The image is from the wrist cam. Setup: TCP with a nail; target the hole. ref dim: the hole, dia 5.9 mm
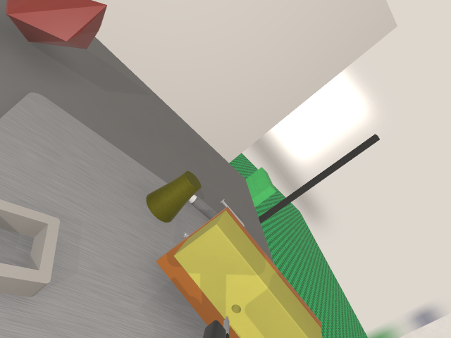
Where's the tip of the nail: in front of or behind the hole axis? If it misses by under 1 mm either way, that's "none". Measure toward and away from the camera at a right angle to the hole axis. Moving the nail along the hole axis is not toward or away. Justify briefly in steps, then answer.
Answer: Leading end at (227, 316), hole at (236, 308)
Gap along the axis ≈ 1.8 mm
Pushed straight in, it lands at (227, 314)
Its miss has a component of 8.5 px away from the viewer
Scale that way ≈ 1.41 px/mm
Offset = 8.5 / 1.41 = 6.0 mm
So: behind

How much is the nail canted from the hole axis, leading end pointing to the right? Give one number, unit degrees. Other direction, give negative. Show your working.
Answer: Leading end at (227, 316)
10 mm back along its center line: (226, 326)
If it were straight, that would be at (223, 328)
The difference has a component of 2.2 px to the right
At about 1.76 px/mm, that's 2.2 / 1.76 = 1.2 mm
Its tail end leans asin(1.2 / 10) = 7° that way, so its leading end points to the left
So: -7

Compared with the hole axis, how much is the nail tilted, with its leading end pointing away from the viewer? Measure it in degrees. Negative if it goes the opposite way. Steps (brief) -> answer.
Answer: If it were straight, the nail would be seen about 39° from end-on
It's seen about 30° from end-on
Its tail end leans 39 - 30 = 9° toward the viewer, so its leading end points away from the viewer
So: 9

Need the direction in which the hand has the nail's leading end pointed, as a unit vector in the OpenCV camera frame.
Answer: [0.06, -0.04, 1.00]

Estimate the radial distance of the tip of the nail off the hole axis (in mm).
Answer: 7.3 mm
